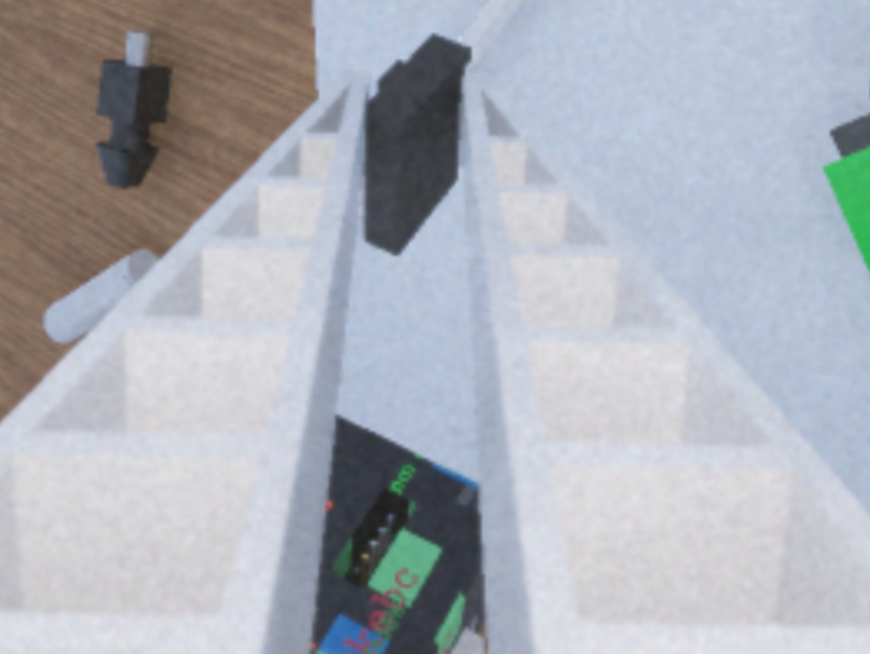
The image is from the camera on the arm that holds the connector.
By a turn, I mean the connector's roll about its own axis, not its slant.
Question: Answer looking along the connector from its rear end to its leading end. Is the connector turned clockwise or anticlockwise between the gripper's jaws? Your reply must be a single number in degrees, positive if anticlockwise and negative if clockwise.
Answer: -29
